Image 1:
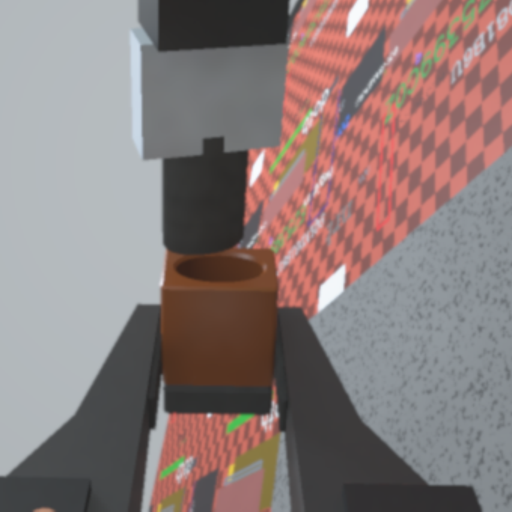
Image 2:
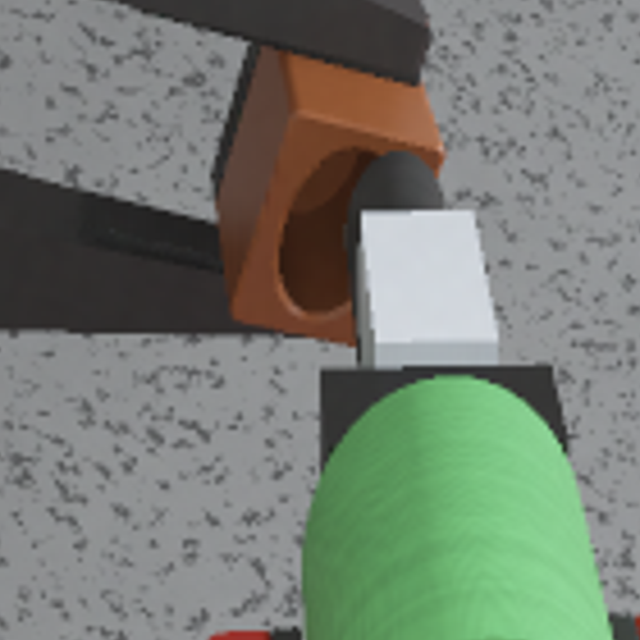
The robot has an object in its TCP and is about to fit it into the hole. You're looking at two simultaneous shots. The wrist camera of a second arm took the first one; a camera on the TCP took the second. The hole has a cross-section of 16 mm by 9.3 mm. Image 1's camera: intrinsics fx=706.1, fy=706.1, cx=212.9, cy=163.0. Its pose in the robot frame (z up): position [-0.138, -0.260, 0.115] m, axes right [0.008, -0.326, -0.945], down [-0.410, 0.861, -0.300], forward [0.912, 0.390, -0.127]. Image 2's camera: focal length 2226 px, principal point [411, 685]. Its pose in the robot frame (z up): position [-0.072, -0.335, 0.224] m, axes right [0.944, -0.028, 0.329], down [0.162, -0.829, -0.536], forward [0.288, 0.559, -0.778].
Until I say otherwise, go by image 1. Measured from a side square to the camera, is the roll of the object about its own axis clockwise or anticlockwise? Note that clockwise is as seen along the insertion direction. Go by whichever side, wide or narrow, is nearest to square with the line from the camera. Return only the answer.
anticlockwise
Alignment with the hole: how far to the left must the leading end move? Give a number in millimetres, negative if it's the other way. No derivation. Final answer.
-3.0
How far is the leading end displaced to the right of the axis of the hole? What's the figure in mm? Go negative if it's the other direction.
-3.0
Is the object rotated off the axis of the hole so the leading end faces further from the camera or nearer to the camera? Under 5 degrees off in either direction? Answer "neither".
neither
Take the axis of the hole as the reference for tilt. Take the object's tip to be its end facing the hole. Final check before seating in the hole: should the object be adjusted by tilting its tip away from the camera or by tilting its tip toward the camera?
It should be adjusted by tilting its tip 3° toward the camera.
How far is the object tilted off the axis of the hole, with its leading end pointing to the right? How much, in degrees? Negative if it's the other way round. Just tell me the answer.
-1
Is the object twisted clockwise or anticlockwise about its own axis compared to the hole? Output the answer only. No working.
anticlockwise
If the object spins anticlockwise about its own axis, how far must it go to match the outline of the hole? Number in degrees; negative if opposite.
-17
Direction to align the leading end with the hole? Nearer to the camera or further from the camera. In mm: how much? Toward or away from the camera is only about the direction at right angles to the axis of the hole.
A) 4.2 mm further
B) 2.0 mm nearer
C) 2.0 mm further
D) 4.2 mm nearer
D
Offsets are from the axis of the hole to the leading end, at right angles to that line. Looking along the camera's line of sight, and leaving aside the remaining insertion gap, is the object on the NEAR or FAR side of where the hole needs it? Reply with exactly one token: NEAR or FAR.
FAR
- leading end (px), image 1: [203, 241]
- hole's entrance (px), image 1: [219, 266]
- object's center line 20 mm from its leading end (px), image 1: [206, 144]
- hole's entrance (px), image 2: [336, 236]
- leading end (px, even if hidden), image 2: [396, 230]
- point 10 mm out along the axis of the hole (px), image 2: [349, 291]
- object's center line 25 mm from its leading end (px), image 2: [417, 380]
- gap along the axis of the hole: 2.7 mm
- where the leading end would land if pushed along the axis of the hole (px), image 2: [392, 216]
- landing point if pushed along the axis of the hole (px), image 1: [203, 254]
